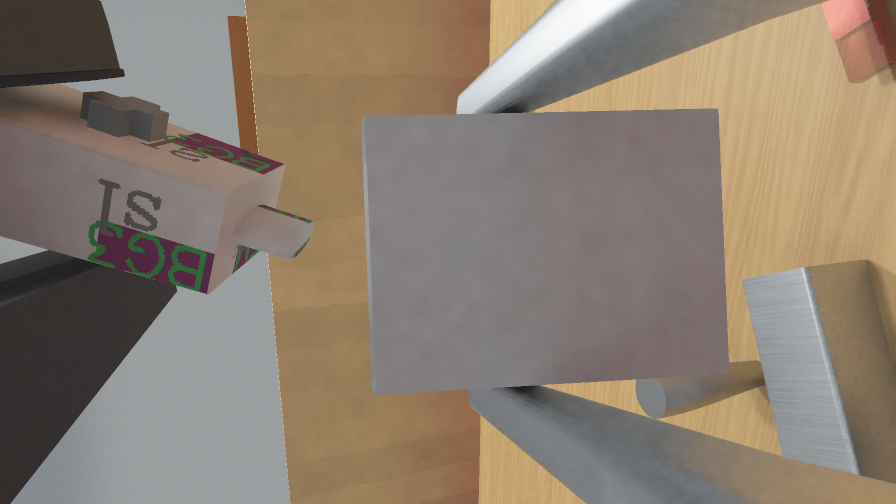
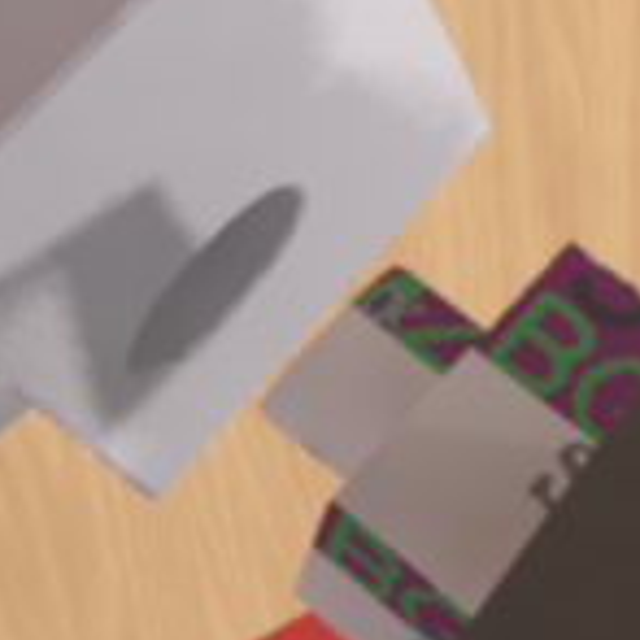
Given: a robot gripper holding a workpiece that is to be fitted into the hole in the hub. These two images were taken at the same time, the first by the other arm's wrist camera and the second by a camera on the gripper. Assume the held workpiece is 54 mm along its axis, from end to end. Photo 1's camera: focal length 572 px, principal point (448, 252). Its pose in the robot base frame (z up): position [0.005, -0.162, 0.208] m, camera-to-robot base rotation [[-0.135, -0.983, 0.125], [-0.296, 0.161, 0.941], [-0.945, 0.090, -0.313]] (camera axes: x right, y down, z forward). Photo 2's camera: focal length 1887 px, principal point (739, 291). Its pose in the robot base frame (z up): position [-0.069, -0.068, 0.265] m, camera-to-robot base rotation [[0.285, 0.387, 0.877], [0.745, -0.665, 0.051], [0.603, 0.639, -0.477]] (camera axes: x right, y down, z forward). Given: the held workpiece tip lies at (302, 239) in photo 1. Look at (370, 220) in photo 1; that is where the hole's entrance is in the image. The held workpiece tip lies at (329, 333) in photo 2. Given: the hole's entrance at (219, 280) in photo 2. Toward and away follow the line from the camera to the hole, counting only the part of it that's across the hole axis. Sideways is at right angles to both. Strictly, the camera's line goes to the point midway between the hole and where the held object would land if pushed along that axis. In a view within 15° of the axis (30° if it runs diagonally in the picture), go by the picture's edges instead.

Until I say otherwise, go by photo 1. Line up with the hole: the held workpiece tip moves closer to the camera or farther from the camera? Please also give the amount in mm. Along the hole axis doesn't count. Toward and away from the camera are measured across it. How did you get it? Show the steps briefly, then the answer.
Photo 1: tip at (302, 239), hole at (370, 220)
Photo 2: tip at (329, 333), hole at (219, 280)
Let g be the gap along the axis, d the offset away from photo 1's camera, and s the offset downward in photo 1
s ≈ 2.4 mm
In photo 1 it looks 9.5 mm out along the axis: 1.0 g - 0.06 d = 9.5
In photo 2 it looks -1.2 mm across the axis (down is positive): -0.98 d - 0.18 s = -1.2
Solving: g = 9.5 mm, d = 0.8 mm
Answer: 0.8 mm closer

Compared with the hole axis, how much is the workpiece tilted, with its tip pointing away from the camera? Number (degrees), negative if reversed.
-2

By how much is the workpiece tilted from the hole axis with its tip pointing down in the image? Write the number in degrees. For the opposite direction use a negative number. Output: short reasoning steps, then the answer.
Tip at (302, 239)
30 mm back along its center line: (90, 171)
If it were straight, that would be at (77, 248)
The difference has a component of 76.9 px up in the image
At about 7.4 px/mm, that's 76.9 / 7.4 = 10.4 mm
Its back end leans asin(10.4 / 30) = 20° that way, so its tip points down in the image
Answer: 20

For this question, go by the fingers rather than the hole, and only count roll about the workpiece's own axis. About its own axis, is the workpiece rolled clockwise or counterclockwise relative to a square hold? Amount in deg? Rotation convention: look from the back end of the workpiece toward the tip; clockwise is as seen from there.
1 deg counterclockwise

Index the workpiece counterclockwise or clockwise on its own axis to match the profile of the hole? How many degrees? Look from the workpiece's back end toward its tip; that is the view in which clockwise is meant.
19 deg counterclockwise

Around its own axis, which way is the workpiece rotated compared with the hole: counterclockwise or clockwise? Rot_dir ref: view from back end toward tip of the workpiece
Clockwise
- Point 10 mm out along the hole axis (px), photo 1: (297, 222)
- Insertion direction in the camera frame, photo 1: [1.00, -0.04, 0.07]
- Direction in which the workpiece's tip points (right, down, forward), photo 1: [0.95, 0.31, 0.06]
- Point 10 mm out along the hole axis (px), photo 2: (337, 366)
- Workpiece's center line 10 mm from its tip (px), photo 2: (468, 442)
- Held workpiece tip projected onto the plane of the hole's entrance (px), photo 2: (214, 250)
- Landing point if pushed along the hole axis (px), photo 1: (371, 237)

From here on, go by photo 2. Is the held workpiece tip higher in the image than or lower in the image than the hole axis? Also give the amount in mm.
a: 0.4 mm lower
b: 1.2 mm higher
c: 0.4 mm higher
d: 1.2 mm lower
b
